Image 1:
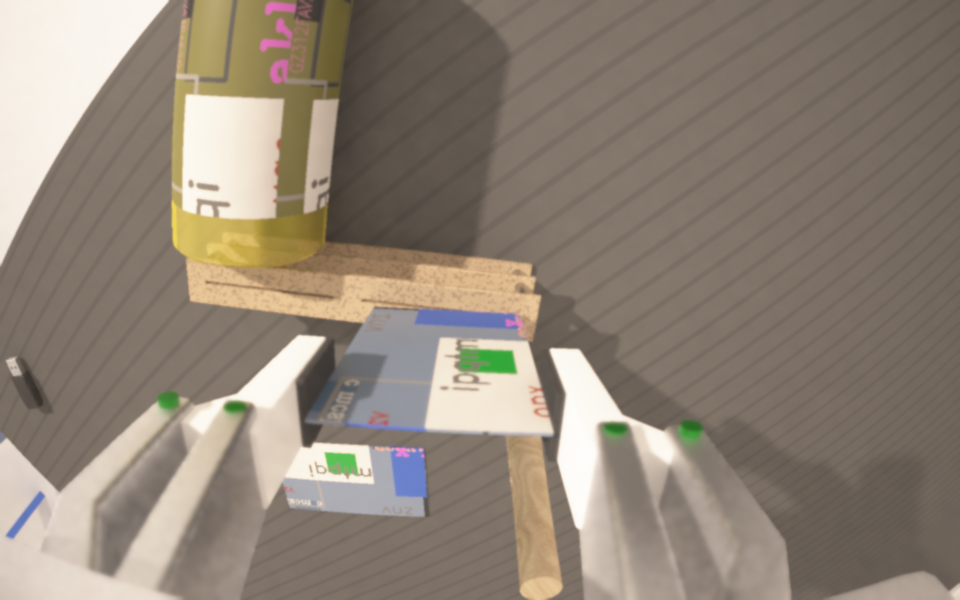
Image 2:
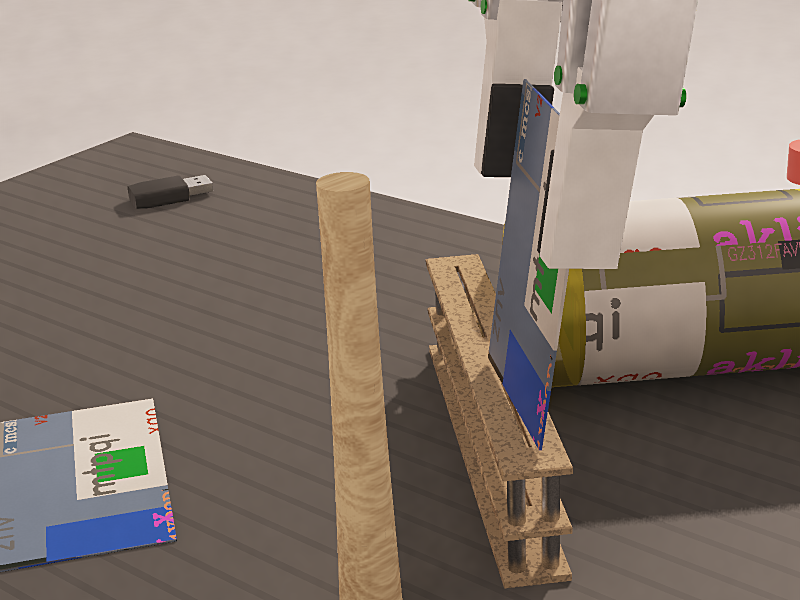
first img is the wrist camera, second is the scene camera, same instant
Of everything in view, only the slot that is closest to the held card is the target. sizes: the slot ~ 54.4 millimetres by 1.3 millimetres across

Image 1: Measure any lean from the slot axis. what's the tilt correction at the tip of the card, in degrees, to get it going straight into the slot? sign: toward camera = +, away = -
+8°
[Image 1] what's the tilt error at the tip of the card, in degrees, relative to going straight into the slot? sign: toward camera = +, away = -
-8°
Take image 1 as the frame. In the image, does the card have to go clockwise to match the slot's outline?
Yes.
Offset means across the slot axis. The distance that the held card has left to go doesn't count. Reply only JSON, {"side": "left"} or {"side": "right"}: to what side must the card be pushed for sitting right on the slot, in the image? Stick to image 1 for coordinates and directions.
{"side": "left"}
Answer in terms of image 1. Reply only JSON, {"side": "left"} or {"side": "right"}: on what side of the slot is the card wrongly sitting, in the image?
{"side": "right"}
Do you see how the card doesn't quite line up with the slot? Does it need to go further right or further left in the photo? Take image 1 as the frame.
It needs to go further left.
